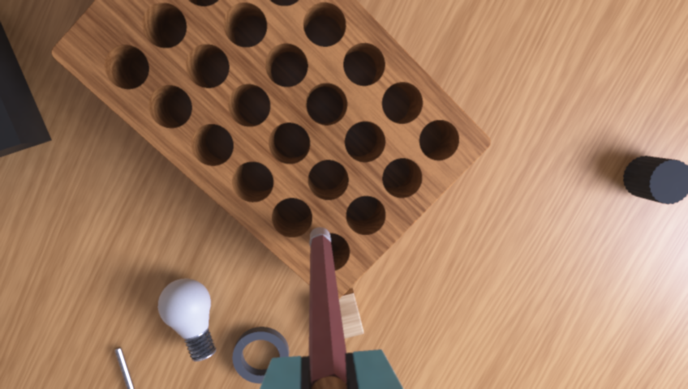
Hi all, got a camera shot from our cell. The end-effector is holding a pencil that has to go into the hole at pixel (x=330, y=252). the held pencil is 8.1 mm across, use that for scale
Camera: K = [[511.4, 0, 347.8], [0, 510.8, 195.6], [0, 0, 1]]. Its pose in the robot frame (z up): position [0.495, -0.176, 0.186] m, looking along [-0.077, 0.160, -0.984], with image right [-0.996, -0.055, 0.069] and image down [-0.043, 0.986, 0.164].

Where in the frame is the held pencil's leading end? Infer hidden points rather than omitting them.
(319, 236)
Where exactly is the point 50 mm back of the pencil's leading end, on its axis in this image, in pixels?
(322, 276)
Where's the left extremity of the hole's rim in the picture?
(310, 252)
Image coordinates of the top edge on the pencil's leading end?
(319, 229)
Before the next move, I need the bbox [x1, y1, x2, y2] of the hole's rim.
[310, 233, 349, 271]
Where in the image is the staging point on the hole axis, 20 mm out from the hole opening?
(331, 267)
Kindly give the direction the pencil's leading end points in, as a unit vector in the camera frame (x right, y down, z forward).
[-0.07, -0.16, 0.98]
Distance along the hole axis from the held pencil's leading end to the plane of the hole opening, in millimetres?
0.1 mm
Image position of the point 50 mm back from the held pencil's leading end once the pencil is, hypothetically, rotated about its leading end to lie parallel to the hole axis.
(322, 276)
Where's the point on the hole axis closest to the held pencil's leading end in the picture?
(330, 252)
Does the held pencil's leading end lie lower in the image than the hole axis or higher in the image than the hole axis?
higher
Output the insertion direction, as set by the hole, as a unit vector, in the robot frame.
[0.00, 0.00, -1.00]
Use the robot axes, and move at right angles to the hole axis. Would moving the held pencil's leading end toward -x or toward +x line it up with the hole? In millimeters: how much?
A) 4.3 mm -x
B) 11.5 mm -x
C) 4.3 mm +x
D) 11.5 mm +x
A
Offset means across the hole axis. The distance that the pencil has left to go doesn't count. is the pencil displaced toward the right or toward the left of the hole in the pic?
toward the left
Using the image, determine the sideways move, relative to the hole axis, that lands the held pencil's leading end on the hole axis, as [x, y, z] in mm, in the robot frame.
[-4.3, 6.5, 0.0]
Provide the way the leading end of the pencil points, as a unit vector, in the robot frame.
[0.00, 0.00, -1.00]
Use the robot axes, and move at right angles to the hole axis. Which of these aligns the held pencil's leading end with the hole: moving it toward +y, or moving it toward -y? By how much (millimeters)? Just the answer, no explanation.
+y, 6.5 mm
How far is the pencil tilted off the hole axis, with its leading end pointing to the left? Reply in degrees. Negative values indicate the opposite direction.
0
